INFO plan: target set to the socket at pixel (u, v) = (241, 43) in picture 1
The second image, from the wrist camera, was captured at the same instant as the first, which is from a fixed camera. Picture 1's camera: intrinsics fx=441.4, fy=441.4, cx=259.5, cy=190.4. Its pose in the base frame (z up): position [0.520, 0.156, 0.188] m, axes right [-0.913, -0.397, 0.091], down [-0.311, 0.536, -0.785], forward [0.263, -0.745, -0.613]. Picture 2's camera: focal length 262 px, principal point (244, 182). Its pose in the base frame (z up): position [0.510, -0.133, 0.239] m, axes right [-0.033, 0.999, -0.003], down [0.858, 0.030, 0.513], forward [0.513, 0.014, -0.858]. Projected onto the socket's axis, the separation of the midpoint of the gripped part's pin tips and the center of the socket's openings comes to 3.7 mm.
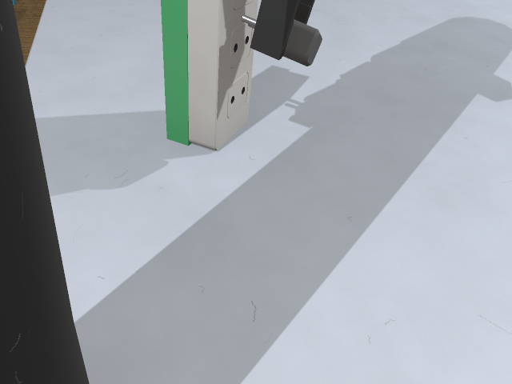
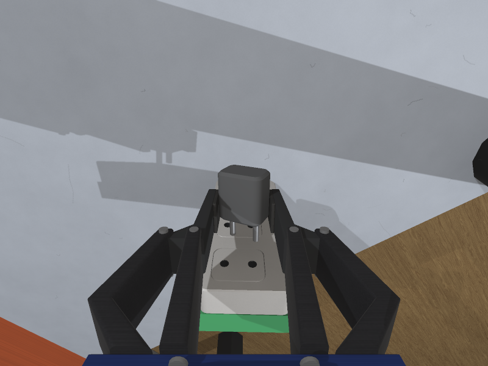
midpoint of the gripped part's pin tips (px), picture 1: (245, 20)
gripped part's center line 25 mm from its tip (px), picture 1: (278, 34)
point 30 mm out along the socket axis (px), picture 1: (279, 53)
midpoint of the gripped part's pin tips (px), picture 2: (244, 237)
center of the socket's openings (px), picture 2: (239, 225)
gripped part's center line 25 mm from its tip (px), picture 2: (244, 207)
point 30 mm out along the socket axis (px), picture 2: (240, 194)
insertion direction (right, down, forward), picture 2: [-0.03, 0.86, 0.51]
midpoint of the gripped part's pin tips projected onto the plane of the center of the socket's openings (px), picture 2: (243, 241)
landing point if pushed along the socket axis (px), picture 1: (240, 19)

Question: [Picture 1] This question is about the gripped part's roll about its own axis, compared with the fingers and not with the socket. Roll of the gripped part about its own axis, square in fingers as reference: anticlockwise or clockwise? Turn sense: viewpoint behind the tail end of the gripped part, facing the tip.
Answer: clockwise

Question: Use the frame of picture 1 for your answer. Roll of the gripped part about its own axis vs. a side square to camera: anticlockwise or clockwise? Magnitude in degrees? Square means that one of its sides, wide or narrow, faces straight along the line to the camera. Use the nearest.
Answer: 5° clockwise

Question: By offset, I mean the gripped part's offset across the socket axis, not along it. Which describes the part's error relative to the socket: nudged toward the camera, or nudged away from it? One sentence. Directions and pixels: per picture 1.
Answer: It's nudged toward the camera.

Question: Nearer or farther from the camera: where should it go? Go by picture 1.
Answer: farther

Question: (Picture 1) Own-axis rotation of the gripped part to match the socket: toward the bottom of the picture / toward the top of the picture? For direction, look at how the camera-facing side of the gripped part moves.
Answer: down

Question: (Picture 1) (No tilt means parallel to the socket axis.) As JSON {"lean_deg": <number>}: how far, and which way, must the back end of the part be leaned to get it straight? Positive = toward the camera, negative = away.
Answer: {"lean_deg": 5}

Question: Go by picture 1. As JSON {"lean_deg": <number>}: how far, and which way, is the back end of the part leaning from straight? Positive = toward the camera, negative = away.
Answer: {"lean_deg": -5}

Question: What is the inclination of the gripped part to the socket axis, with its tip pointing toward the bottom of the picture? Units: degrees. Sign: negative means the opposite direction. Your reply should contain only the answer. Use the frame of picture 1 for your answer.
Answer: -9
